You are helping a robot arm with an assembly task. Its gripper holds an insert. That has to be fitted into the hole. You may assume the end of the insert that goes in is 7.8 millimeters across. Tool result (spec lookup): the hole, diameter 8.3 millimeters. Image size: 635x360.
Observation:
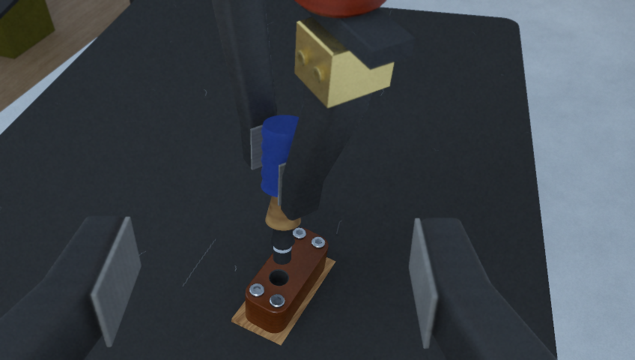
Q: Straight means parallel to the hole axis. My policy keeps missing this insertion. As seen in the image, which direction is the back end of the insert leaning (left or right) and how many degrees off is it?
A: Left, 3 degrees

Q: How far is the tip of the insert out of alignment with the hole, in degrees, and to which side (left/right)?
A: 3 degrees, right

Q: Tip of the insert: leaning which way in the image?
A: Right

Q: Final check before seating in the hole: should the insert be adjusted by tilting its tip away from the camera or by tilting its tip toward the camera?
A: It should be adjusted by tilting its tip 15° away from the camera.

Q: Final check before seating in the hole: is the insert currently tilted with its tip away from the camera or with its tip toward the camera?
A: It is tilted with its tip 15° toward the camera.

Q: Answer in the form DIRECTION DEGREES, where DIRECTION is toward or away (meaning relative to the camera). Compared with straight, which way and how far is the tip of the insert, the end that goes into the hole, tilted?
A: toward 15

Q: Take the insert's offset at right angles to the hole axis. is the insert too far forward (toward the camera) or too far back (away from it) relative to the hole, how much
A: too far forward, 2.7 mm

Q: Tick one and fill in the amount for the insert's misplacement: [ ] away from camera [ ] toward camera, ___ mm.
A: Toward camera, 2.7 mm

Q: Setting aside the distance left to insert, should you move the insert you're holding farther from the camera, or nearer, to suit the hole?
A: Farther
